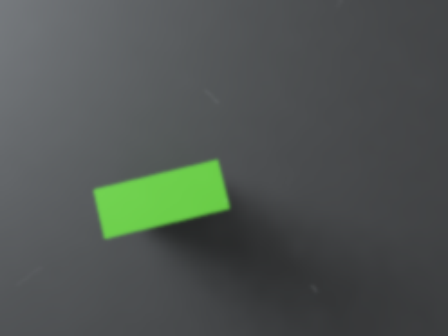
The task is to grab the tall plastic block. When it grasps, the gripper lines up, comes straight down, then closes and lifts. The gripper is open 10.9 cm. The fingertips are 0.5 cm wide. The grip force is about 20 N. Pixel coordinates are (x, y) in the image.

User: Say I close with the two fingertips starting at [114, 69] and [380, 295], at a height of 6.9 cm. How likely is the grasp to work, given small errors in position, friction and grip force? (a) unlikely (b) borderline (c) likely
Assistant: a
